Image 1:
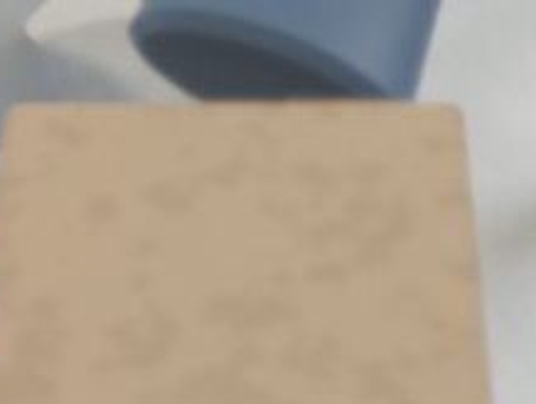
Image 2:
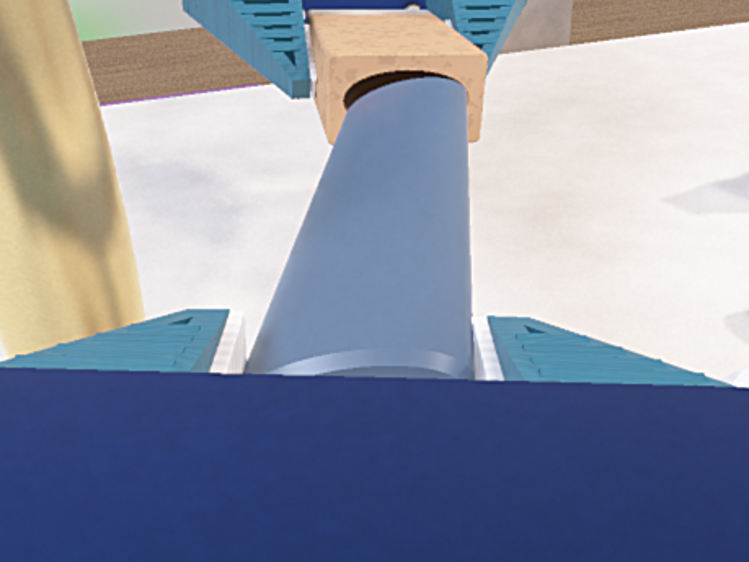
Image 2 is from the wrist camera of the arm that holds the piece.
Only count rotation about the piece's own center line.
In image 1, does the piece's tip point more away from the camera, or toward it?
Toward

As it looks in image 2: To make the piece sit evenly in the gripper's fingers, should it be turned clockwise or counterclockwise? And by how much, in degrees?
Clockwise, 15°
